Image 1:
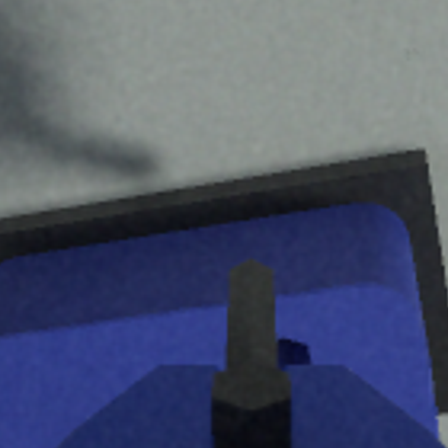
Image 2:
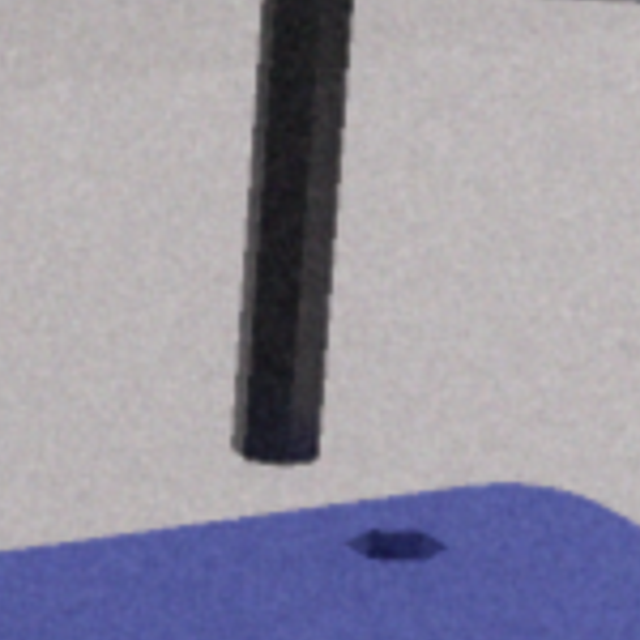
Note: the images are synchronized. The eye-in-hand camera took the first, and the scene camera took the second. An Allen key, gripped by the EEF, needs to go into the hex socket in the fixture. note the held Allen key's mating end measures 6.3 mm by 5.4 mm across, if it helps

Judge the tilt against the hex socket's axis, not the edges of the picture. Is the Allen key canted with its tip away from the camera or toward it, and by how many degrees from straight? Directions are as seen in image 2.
Tip toward the camera, 6°
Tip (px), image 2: [274, 458]
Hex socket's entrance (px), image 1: [287, 358]

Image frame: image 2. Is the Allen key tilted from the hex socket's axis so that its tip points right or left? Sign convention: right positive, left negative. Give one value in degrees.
-3

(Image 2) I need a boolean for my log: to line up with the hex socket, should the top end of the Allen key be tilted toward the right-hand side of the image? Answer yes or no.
no
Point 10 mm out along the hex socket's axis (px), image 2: [401, 399]
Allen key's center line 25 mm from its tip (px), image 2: [301, 91]
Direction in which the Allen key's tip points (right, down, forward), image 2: [-0.09, 0.96, 0.27]
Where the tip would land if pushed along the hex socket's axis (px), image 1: [252, 270]
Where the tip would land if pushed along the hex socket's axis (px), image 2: [273, 487]
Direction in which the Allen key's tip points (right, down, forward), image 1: [0.00, -0.39, 0.92]
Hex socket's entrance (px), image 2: [396, 545]

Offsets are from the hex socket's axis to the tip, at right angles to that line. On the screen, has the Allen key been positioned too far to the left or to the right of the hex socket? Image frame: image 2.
It has been positioned too far to the left.

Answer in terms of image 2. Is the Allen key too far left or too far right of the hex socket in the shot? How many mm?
Left, 8.4 mm

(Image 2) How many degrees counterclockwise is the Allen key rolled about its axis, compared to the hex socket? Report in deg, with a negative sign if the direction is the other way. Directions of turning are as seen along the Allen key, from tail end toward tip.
-12

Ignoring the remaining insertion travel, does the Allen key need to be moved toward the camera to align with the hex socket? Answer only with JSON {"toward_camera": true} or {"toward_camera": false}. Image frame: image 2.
{"toward_camera": true}

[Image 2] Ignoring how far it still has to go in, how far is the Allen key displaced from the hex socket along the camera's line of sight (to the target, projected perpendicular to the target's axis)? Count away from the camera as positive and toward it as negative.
+11.4 mm
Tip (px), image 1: [251, 279]
